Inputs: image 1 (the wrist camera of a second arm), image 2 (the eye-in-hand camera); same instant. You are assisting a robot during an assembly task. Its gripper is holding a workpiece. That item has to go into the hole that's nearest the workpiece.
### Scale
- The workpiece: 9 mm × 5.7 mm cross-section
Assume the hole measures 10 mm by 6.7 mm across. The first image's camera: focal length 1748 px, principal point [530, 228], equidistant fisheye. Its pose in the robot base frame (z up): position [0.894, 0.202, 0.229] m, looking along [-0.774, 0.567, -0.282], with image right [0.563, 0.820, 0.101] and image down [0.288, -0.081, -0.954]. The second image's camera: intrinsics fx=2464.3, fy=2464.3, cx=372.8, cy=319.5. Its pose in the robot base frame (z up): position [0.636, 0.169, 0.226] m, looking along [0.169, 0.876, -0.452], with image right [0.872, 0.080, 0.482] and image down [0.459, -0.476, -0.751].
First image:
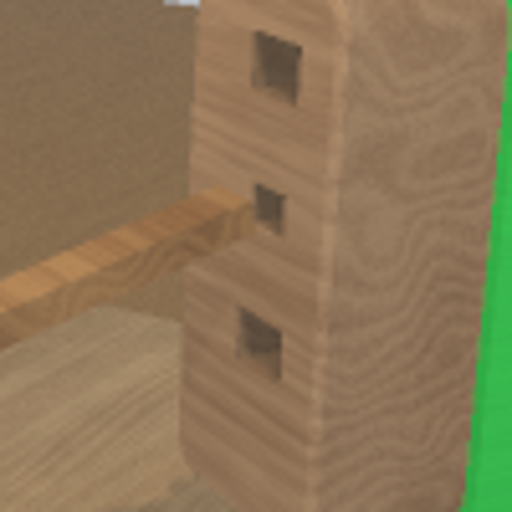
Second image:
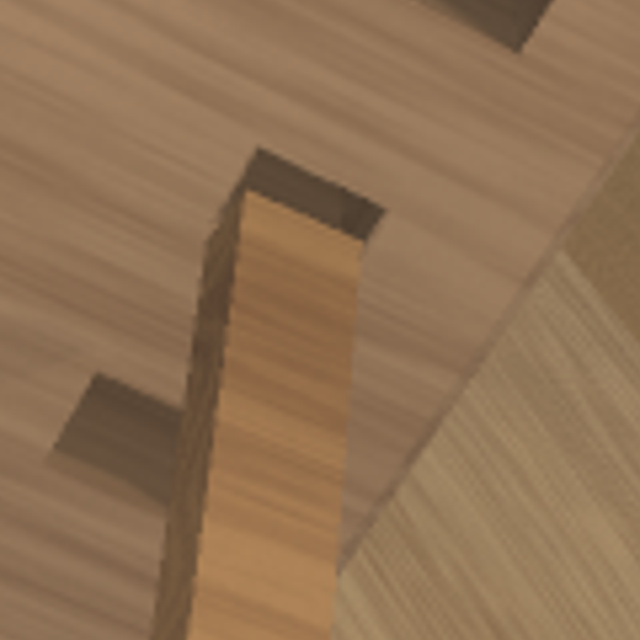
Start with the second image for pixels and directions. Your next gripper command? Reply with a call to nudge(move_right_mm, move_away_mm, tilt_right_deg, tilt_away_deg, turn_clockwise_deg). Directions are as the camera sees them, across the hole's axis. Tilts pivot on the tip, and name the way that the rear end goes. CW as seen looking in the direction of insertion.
nudge(1.0, 0.8, 1, -15, -2)
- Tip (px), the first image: [236, 208]
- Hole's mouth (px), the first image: [266, 209]
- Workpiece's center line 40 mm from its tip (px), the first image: [19, 306]
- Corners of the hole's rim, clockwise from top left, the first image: [251, 181], [284, 197], [281, 239], [249, 221]
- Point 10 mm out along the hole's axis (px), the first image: [211, 216]
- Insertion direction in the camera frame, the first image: [0.77, -0.10, 0.63]
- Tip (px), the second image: [284, 241]
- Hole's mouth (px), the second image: [299, 219]
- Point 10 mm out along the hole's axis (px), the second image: [294, 290]
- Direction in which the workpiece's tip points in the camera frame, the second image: [0.05, -0.72, 0.69]
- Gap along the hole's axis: 4.8 mm
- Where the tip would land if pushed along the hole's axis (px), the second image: [286, 208]
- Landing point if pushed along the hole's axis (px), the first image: [262, 205]
